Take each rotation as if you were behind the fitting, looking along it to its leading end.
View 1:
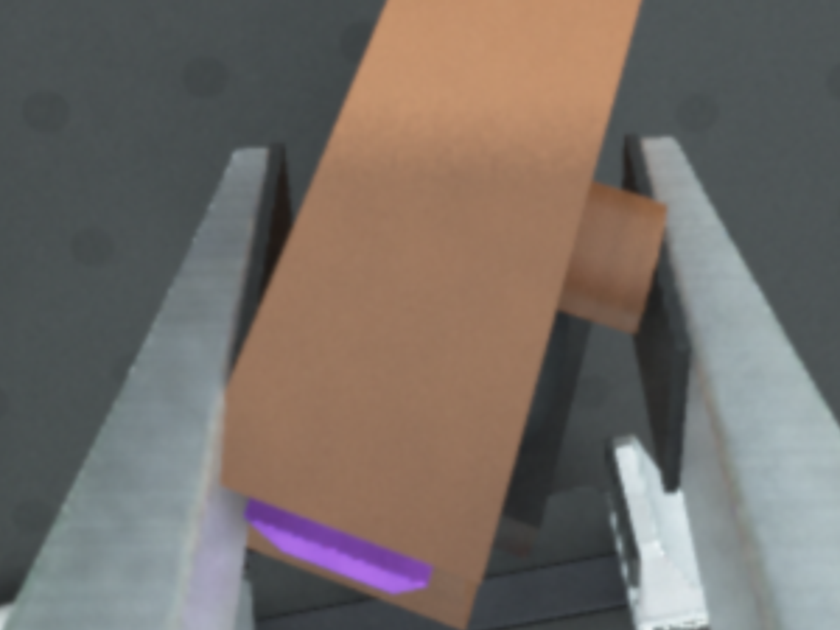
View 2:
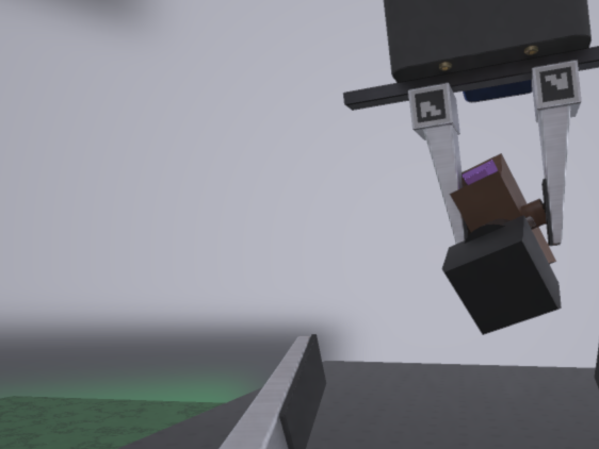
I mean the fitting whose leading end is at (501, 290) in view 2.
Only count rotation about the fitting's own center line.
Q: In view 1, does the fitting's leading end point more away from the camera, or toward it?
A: Away
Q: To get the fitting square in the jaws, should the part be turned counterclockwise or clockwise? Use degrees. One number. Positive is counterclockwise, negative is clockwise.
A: 19
